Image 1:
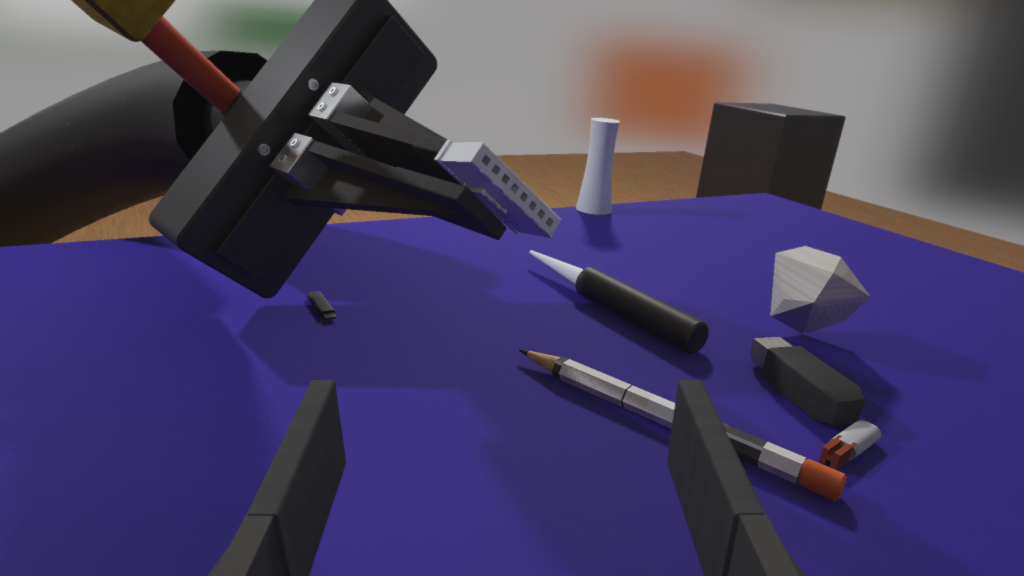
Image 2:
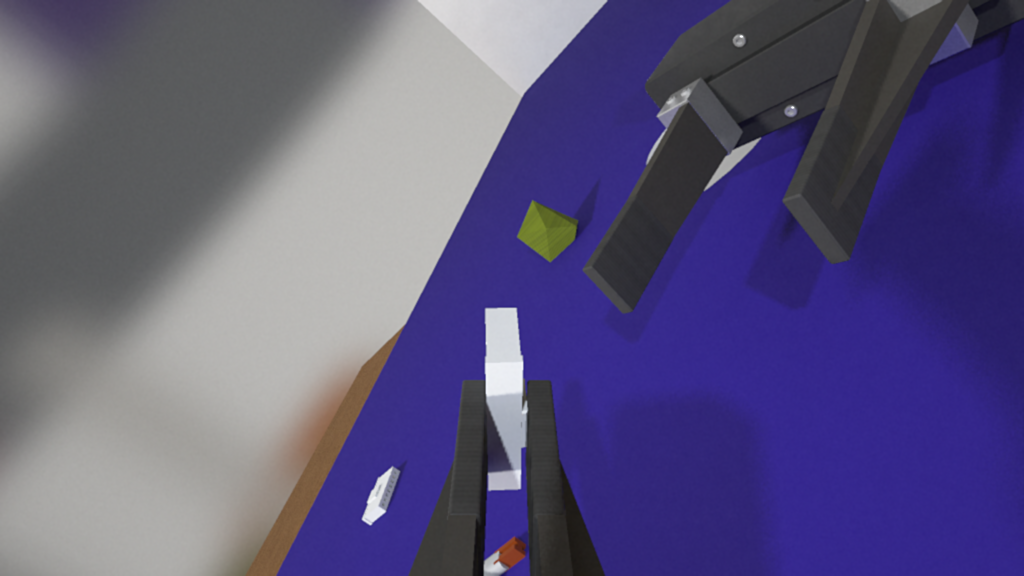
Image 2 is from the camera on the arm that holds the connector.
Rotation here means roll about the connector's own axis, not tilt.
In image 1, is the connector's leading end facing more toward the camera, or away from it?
toward
